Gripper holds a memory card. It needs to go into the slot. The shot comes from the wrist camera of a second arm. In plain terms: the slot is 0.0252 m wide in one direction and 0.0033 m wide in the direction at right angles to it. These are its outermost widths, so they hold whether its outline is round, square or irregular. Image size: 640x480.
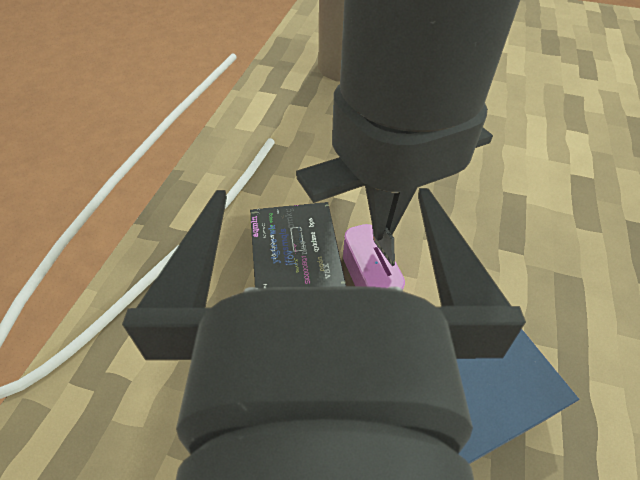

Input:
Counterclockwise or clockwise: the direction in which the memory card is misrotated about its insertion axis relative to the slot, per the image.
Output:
counterclockwise
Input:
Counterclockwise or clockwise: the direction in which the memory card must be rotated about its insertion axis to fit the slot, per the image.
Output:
clockwise
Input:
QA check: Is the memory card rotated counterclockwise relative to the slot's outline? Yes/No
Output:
Yes
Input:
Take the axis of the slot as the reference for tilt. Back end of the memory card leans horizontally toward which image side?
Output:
Left
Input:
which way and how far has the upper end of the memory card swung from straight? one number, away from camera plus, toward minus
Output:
-6°
